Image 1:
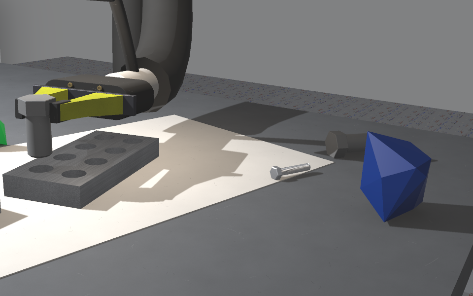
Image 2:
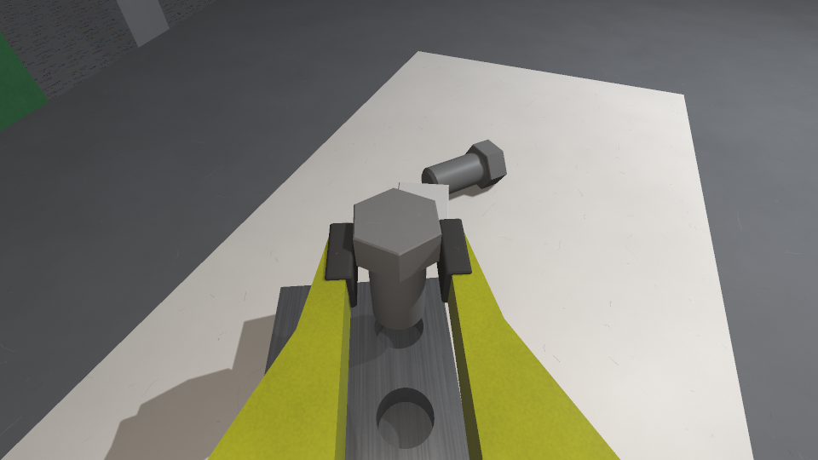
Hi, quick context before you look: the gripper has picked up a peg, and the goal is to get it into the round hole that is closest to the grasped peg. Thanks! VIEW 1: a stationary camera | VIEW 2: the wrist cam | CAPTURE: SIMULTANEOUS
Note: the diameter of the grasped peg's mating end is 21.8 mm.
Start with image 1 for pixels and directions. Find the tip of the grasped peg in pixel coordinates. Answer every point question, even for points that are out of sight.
x=40, y=154
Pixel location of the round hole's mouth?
x=41, y=168
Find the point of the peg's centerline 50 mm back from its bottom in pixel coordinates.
x=36, y=101
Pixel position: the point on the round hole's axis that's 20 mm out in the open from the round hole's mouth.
x=39, y=148
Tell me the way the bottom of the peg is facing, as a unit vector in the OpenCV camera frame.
[-0.04, 0.95, 0.30]
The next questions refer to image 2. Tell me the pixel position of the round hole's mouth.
x=399, y=325
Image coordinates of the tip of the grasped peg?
x=398, y=309
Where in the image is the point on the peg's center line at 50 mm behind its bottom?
x=396, y=225
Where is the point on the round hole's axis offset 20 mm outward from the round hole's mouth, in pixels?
x=398, y=300
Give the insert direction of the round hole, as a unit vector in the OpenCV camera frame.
[-0.01, 0.71, 0.71]
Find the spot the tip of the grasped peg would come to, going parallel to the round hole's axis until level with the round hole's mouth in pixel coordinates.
x=399, y=325
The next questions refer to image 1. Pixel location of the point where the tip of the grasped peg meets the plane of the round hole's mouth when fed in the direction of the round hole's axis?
x=41, y=168
